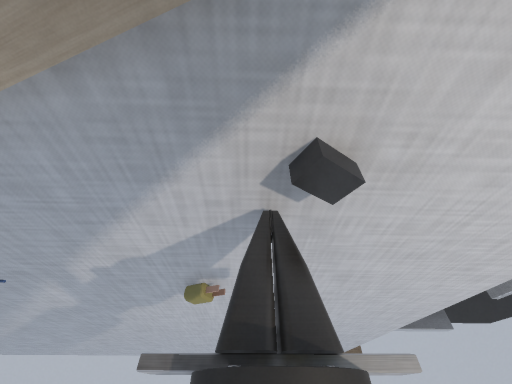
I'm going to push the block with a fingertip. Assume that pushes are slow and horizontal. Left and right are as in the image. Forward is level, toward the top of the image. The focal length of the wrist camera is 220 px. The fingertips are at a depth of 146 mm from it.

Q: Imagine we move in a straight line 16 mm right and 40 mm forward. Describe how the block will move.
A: It slides, and turns clockwise by about 35° (seen from above).

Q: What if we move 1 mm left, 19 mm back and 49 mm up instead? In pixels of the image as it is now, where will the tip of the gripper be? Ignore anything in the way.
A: (269, 303)

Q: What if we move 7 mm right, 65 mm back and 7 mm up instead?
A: (275, 266)

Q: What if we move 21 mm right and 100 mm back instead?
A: (286, 275)

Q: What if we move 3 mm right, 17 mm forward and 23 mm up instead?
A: (278, 231)
